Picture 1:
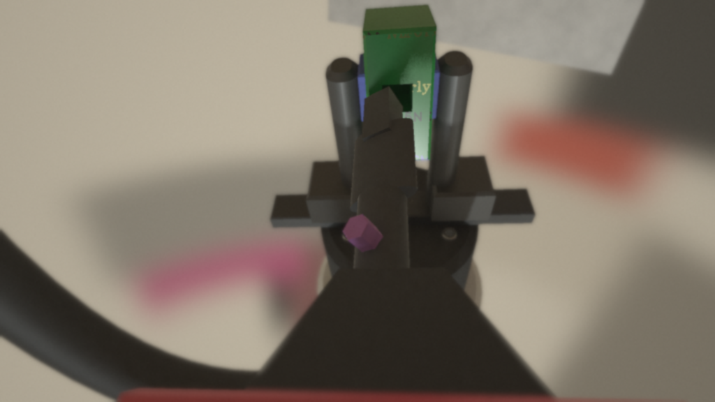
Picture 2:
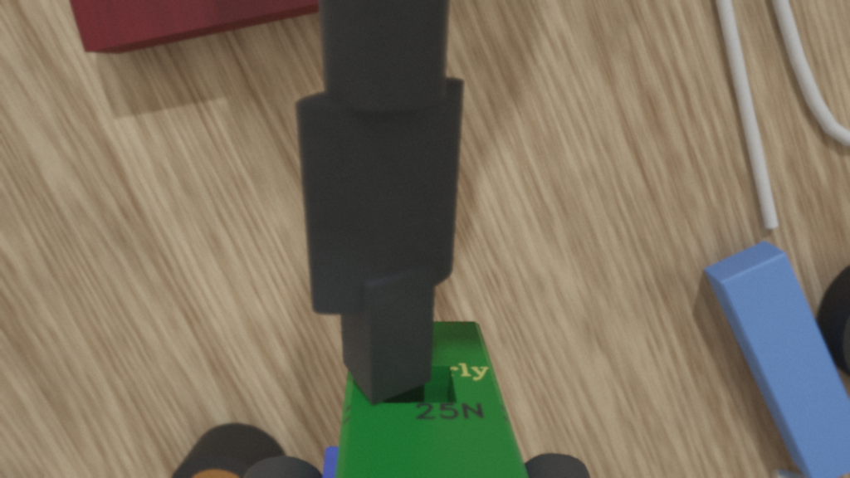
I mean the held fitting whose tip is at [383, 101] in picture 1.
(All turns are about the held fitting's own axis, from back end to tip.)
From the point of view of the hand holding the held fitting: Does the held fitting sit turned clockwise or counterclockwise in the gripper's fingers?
counterclockwise
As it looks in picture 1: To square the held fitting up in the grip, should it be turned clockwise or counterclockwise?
clockwise
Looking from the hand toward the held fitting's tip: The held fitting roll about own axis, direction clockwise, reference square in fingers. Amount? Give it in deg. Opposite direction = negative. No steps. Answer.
-28
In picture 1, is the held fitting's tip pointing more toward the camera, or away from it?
away
